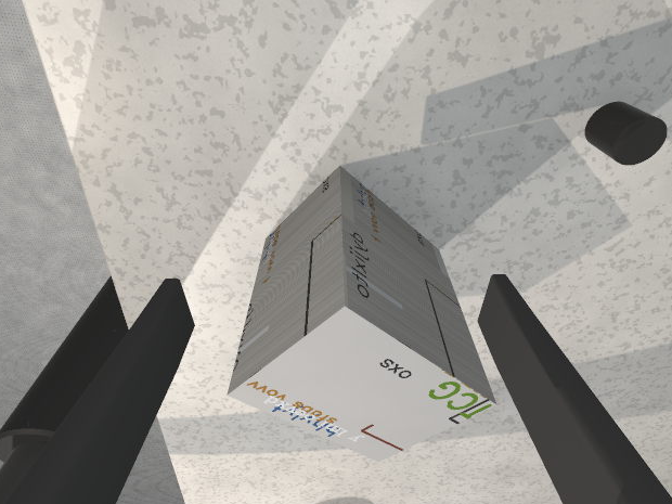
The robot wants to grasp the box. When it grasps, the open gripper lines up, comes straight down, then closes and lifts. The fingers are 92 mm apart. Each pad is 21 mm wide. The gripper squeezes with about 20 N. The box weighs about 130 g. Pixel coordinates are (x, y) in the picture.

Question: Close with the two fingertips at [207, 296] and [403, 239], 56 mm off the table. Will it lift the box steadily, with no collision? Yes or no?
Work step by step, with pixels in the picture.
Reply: Way in: clear.
The fingers overlap it by 44 mm from their tips.
They meet a corner or a slope.
That's too steep for friction to hold.
Answer: No
